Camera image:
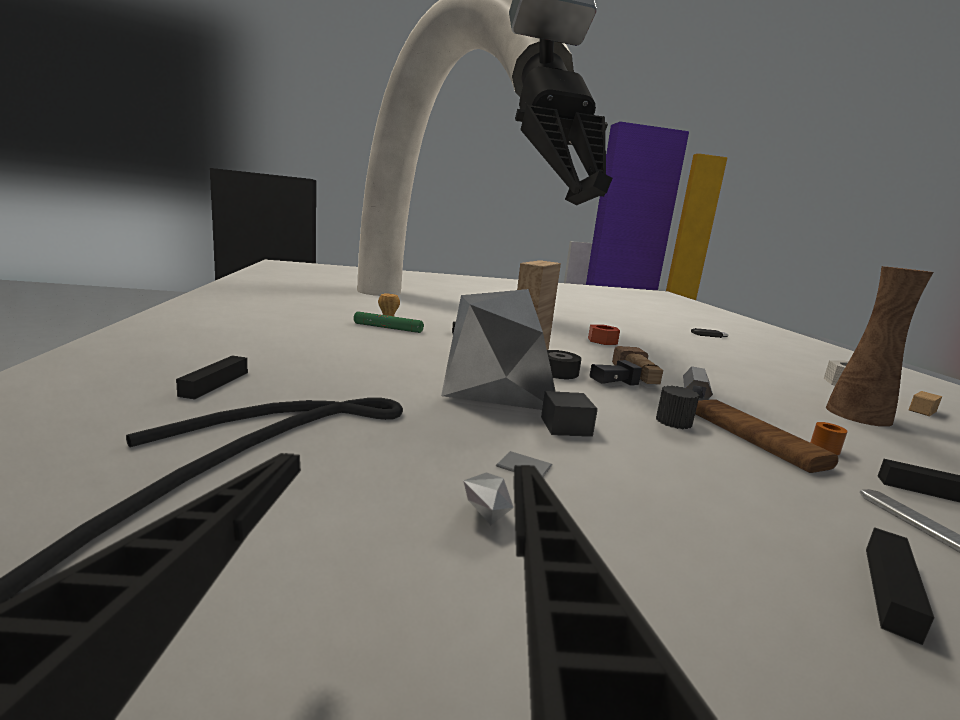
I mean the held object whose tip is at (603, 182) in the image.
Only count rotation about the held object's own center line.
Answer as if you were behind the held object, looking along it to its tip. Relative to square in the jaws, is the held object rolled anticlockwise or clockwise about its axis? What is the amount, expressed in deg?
19° anticlockwise
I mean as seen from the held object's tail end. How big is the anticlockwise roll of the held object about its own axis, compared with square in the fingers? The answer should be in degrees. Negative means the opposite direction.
19
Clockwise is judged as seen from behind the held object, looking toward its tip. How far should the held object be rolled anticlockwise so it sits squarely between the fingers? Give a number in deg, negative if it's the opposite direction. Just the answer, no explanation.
-19
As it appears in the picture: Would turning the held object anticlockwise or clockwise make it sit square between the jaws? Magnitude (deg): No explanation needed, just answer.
19° anticlockwise
